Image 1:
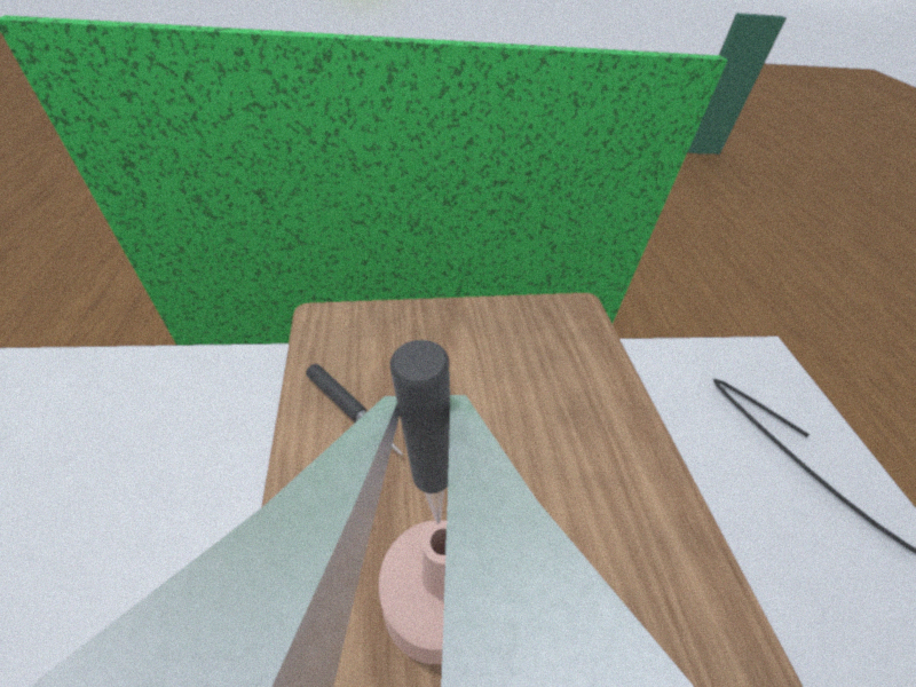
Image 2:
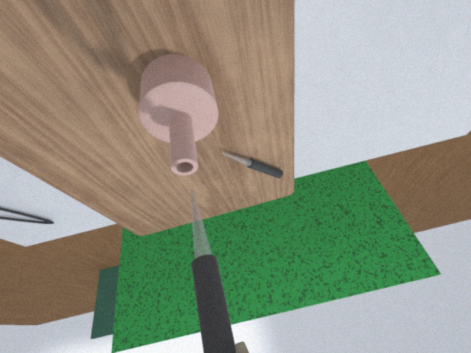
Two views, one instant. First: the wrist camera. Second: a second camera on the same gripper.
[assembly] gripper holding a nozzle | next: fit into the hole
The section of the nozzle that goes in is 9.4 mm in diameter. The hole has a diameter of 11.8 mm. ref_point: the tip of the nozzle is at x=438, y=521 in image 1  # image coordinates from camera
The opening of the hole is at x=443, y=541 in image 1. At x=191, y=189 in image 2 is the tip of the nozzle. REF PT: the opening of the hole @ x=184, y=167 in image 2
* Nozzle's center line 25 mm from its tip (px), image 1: x=435, y=499
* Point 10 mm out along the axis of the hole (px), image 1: x=444, y=533
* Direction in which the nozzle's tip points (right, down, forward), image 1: [0.00, 0.64, 0.77]
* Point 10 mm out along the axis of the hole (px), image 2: x=185, y=179
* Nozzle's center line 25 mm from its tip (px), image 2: x=197, y=222
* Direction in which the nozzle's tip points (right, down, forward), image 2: [-0.25, -0.74, 0.62]
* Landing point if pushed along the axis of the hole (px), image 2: x=189, y=167
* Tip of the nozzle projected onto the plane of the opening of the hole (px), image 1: x=436, y=538

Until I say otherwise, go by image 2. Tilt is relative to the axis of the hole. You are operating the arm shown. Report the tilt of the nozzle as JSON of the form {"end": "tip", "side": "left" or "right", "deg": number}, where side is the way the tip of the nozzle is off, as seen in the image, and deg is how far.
{"end": "tip", "side": "left", "deg": 3}

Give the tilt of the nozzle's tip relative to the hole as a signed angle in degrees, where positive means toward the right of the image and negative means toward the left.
-3°

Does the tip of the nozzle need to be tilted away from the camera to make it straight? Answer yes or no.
no

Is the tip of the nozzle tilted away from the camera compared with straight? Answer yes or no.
yes

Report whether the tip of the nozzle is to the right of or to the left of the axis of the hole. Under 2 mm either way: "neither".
Right

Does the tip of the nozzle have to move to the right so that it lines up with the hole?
No

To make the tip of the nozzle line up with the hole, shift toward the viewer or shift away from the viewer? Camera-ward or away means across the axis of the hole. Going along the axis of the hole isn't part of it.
Toward

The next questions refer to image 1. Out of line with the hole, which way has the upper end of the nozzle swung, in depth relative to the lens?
Toward the lens

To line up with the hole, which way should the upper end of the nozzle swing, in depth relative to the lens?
Away from the lens
